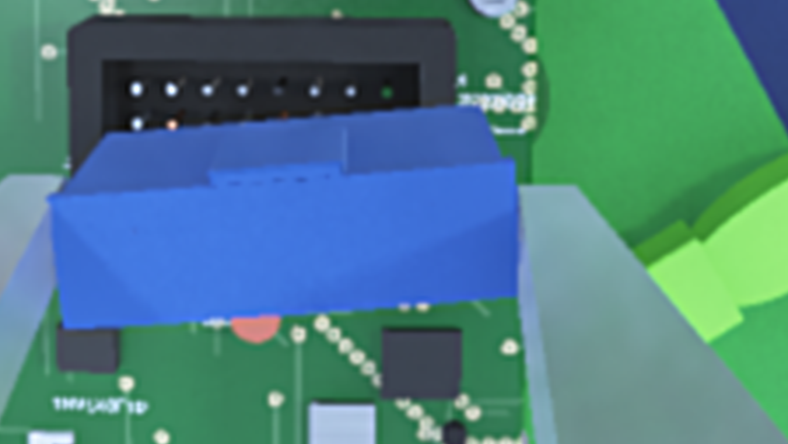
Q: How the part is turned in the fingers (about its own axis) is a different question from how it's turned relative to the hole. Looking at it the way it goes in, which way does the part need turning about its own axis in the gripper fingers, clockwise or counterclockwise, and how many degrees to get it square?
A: 5° clockwise
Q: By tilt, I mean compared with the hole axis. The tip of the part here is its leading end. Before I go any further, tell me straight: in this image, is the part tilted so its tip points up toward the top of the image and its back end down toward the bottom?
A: Yes
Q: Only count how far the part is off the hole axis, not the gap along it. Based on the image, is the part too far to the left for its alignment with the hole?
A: No
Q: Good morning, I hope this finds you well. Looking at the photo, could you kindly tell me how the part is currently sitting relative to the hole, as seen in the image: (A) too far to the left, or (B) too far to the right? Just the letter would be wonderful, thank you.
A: B
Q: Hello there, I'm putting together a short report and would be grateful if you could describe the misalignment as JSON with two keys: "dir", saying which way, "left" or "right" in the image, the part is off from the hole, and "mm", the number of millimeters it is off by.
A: {"dir": "right", "mm": 6}
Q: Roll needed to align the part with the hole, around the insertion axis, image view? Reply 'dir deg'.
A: cw 5
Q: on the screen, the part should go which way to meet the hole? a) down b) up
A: b
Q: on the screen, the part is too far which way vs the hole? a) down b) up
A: a
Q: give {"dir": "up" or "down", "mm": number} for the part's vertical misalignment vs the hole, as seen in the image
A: {"dir": "down", "mm": 1}
